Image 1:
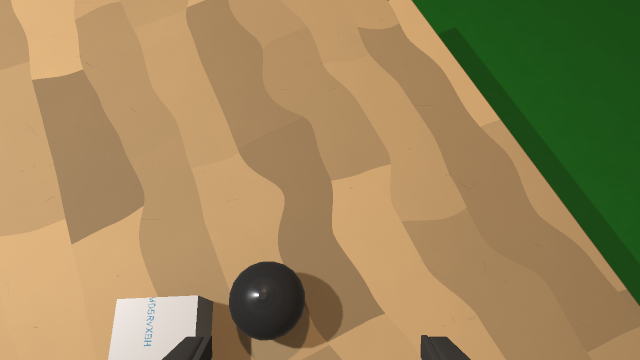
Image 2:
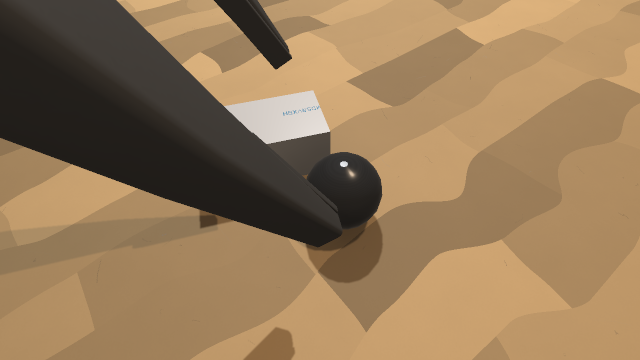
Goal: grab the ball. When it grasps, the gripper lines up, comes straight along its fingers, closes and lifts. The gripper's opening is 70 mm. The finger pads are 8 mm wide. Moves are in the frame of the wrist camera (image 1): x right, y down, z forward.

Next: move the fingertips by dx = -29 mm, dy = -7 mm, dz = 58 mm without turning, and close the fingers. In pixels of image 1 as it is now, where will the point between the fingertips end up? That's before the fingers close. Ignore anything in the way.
(257, 279)

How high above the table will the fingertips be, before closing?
39 mm

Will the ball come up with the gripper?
No.

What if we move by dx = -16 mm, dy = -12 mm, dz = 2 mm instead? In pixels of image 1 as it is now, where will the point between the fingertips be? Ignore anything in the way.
(269, 308)
